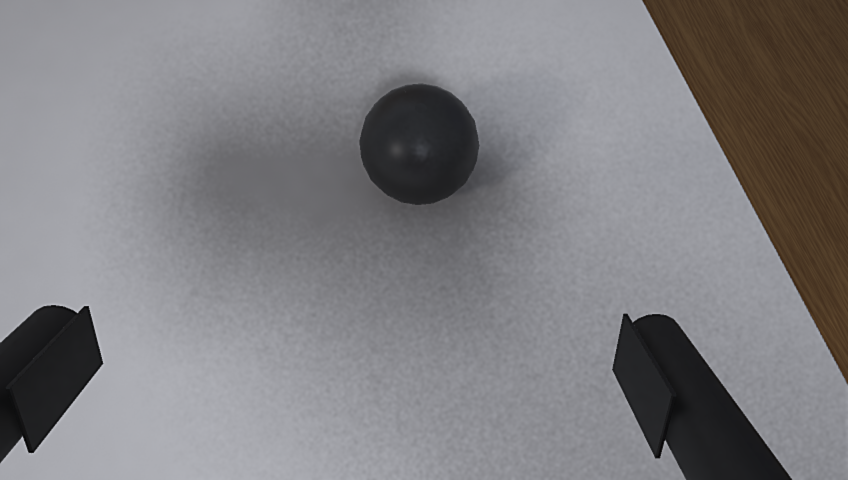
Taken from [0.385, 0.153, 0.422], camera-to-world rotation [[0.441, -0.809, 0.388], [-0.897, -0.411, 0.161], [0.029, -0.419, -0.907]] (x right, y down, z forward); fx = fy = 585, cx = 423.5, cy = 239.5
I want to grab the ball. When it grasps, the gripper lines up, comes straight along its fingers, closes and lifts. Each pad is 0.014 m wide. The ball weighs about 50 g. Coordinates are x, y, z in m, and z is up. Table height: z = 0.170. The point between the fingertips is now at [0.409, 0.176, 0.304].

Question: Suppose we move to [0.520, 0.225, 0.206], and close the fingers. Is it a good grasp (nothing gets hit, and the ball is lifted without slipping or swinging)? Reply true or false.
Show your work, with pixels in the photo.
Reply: Open fingertips: [277, 126] and [518, 132]
Their height above the table: 0.036 m
Way in: clear.
The fingers overlap it by 0.022 m from their tips.
Width at the pads: 0.051 m
Once gripped, the pads press on it about 15° from head-on.
Weight: about 50 g
Center of mass: [419, 145]
The pads can hold that.
Answer: true

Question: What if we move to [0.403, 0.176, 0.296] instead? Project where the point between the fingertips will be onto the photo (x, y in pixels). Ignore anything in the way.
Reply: [348, 372]

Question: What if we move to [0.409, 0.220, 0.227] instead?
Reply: [261, 343]
